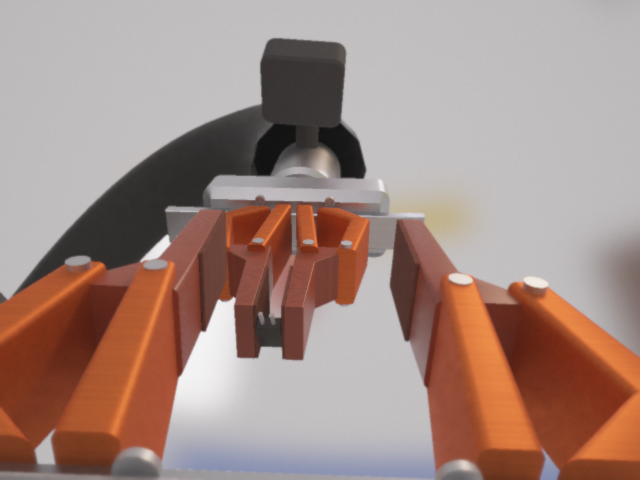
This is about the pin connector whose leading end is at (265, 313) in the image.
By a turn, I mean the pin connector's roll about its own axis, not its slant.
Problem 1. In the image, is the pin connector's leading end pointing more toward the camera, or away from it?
Toward
